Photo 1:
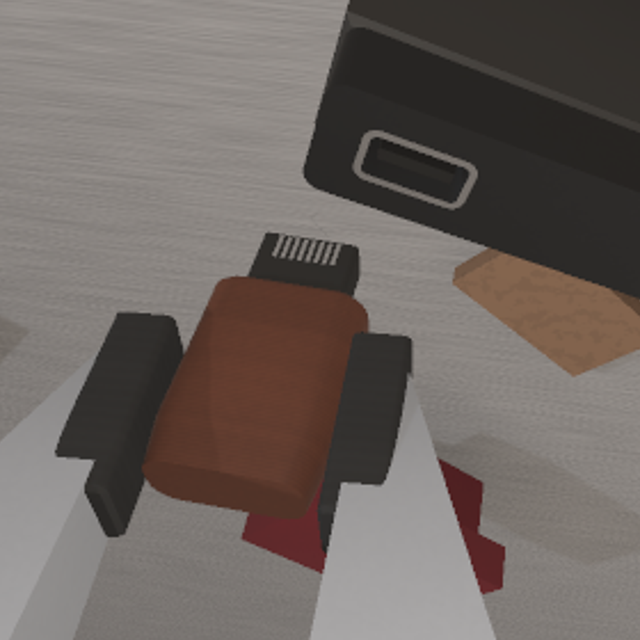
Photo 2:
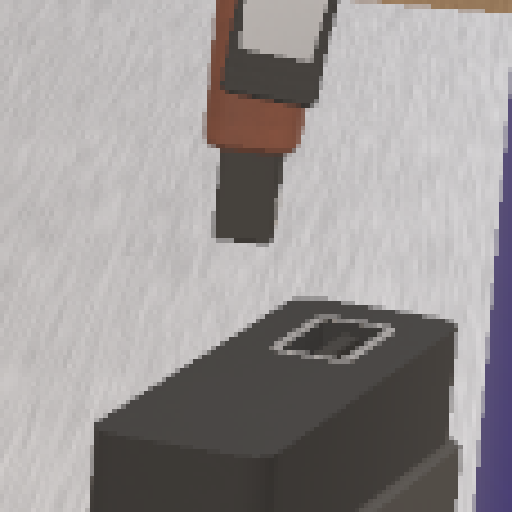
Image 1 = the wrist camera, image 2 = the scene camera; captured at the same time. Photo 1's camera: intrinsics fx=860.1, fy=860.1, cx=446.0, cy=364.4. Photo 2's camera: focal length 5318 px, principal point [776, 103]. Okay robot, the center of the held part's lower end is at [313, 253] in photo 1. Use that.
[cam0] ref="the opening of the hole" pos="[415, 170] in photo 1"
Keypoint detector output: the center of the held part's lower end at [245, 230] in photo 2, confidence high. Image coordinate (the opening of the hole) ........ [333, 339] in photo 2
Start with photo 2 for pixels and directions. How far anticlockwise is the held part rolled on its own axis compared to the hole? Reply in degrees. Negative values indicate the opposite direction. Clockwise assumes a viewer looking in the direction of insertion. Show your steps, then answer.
Across its leading end, its midline runs from [215, 227] to [275, 233]
Matched to the hole, that would run from [217, 226] to [273, 235]
So it's rolled about 17° anticlockwise
So: +17
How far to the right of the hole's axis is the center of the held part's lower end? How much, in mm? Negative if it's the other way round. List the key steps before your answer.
Leading end at [245, 230], hole at [333, 339]
Gap along the axis ≈ 6.5 mm
Pushed straight in, it lands at [240, 297]
Its miss has a component of 96.4 px to the left
Scale that way ≈ 10.87 px/mm
Offset = 96.4 / 10.87 = 8.9 mm
So: -8.9
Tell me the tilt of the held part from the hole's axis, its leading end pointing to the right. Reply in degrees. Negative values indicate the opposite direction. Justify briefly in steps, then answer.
Leading end at [245, 230]
10 mm back along its center line: [255, 125]
If it were straight, that would be at [253, 126]
The difference has a component of 2.0 px to the right
At about 10.83 px/mm, that's 2.0 / 10.83 = 0.2 mm
Its tail end leans asin(0.2 / 10) = 1° that way, so its leading end points to the left
So: -1
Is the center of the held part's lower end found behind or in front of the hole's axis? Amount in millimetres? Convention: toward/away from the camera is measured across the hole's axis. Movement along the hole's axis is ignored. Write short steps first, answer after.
Photo 2: leading end at [245, 230], hole at [333, 339]
Photo 1: leading end at [313, 253], hole at [415, 170]
Let g be the gap along the axis, d the offset away from photo 2's camera, and s the offset to the right in photo 2
s ≈ -8.9 mm
In photo 2 it looks 9.5 mm out along the axis: 0.96 g + 0.27 d = 9.5
In photo 1 it looks -10.1 mm across the axis (right is positive): -0.98 d - 0.19 s = -10.1
Solving: g = 6.5 mm, d = 12.0 mm
So: Behind, 12.0 mm
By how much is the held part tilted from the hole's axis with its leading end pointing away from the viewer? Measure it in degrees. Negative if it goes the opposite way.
-3
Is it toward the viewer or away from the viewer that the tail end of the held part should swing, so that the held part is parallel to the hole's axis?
Toward
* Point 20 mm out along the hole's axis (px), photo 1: [388, 298]
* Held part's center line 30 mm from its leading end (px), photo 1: [236, 458]
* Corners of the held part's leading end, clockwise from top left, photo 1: [265, 230], [359, 244], [361, 276], [270, 261]
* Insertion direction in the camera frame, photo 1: [0.12, -0.80, 0.58]
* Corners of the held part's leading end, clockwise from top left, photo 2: [219, 215], [278, 221], [271, 245], [211, 239]
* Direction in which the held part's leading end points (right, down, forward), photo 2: [-0.11, 0.98, 0.16]
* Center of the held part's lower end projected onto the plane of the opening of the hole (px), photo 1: [324, 216]
